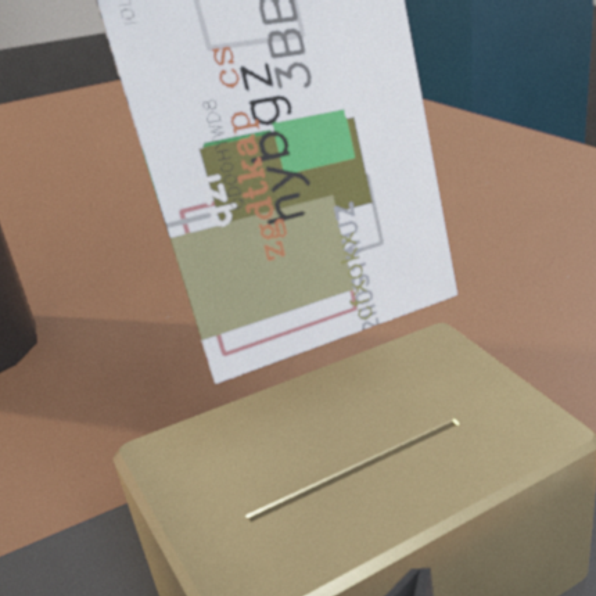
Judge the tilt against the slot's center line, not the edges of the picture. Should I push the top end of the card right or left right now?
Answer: Right
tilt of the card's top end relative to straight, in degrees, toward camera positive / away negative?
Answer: -13.6°
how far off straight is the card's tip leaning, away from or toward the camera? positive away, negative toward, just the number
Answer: -13.6°
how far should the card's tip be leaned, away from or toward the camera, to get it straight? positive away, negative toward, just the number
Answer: +13.6°
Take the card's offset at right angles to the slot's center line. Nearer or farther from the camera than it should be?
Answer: nearer
